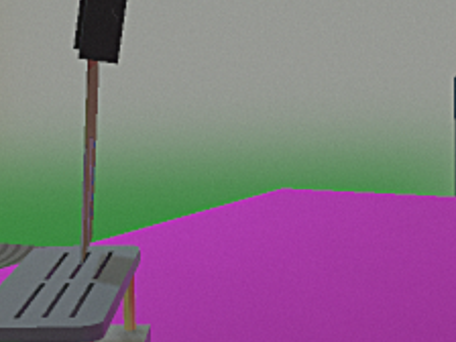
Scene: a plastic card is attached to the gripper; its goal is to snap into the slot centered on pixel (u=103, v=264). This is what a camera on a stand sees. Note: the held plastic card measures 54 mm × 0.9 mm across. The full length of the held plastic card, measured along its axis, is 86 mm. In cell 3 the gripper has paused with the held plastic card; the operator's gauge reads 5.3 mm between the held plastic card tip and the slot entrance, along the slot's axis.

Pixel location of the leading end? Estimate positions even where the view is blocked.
(86, 250)
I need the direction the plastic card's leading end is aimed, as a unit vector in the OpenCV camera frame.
[-0.05, 0.99, 0.15]
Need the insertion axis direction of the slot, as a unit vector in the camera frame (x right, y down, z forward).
[0.03, 0.99, 0.13]
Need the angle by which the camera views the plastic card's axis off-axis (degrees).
79
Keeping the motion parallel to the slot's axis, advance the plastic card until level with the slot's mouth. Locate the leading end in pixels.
(86, 264)
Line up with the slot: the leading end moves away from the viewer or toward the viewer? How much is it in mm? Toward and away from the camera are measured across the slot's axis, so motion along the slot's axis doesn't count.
Can't tell exactly from this view: probably between 11 mm toward and 6 mm away. I'd look again from closer, or from another side.
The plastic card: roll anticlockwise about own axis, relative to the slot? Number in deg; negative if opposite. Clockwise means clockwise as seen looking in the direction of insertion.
3
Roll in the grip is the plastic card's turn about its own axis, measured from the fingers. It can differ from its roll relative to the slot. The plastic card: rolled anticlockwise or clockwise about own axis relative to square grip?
clockwise
